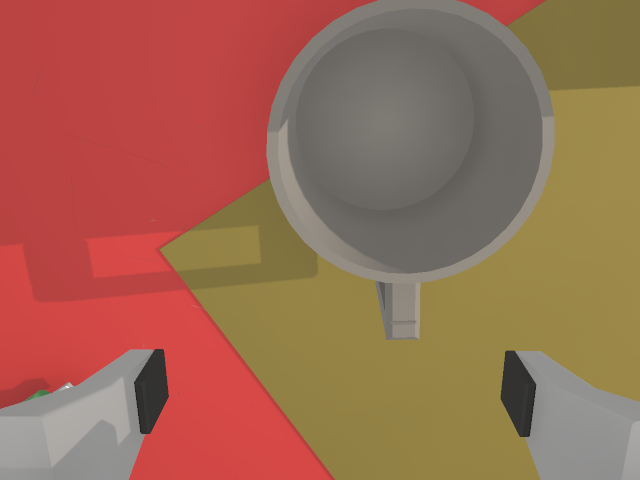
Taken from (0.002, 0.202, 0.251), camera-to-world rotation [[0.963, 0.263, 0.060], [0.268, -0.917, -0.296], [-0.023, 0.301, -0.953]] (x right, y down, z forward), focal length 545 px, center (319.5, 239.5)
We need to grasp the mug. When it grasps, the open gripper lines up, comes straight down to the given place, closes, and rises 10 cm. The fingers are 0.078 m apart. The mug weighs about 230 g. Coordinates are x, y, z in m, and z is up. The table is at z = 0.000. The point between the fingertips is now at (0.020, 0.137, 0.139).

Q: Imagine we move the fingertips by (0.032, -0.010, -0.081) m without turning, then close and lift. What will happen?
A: It's held firmly, and lifts cleanly.

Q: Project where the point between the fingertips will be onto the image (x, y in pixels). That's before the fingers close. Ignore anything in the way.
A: (406, 302)
